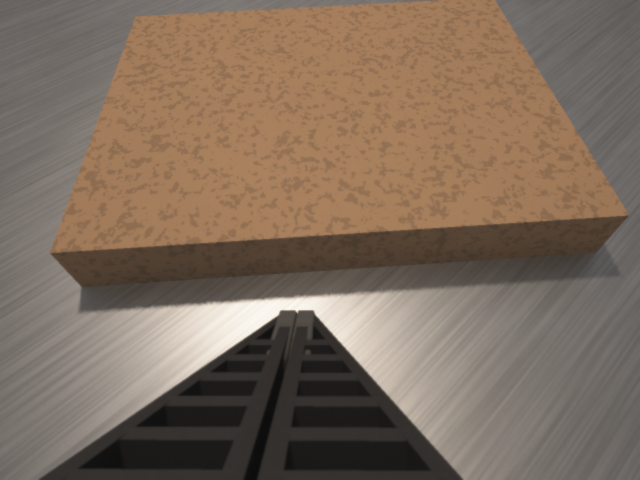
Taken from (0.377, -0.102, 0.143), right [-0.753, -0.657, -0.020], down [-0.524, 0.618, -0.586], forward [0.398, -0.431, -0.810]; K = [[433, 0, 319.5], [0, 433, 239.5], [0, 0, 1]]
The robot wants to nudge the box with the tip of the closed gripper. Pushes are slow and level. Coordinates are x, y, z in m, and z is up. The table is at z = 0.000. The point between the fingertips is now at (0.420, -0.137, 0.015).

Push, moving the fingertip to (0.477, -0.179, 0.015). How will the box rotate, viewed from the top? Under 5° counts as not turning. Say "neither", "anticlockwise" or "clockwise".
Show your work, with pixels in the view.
The push goes from (297, 335) to (266, 176).
In the view, it goes mostly up.
The center of mass is at (326, 114). Projected to the push's height, it's at (326, 107).
The push's line passes left of the center of mass.
Pushing up, left of the center of mass, turns it clockwise.
Answer: clockwise

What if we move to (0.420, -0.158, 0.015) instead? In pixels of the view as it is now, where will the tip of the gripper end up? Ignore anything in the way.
(340, 290)
